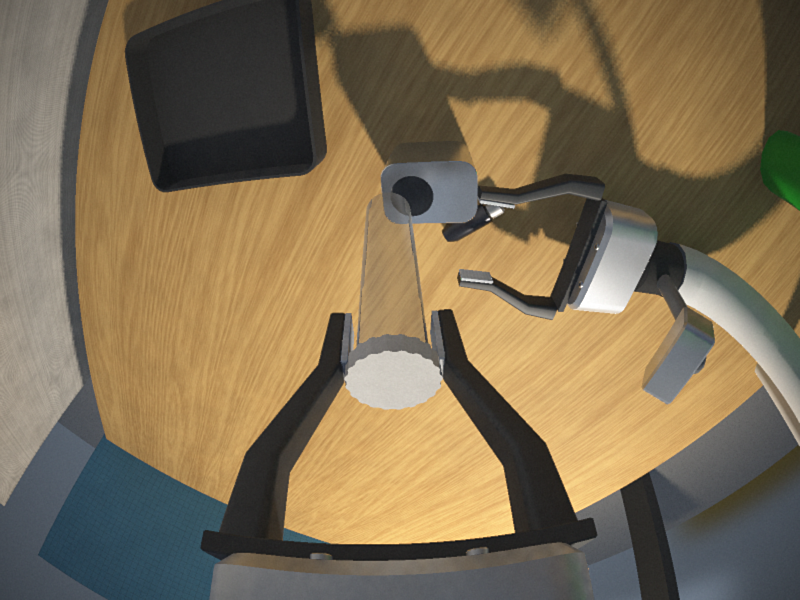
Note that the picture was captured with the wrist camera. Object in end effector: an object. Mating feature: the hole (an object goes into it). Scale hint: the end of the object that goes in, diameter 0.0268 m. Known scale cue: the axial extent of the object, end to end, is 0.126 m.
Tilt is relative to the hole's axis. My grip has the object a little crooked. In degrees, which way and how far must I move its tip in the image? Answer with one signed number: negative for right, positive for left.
-9°
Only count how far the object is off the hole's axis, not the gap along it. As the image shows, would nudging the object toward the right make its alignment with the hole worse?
No
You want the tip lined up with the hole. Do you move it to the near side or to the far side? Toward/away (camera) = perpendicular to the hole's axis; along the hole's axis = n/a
near side
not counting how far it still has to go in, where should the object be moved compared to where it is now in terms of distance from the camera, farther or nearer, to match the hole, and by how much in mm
nearer, 5.3 mm
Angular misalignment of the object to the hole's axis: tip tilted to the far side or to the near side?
near side
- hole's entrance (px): (411, 196)
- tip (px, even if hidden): (388, 211)
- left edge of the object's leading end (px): (368, 208)
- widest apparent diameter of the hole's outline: 43 px
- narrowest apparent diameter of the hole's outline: 40 px
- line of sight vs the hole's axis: 20°
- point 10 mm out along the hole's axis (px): (410, 201)
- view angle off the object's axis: 27°
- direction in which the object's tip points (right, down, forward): [-0.02, -0.64, 0.77]
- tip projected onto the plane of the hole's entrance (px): (392, 199)
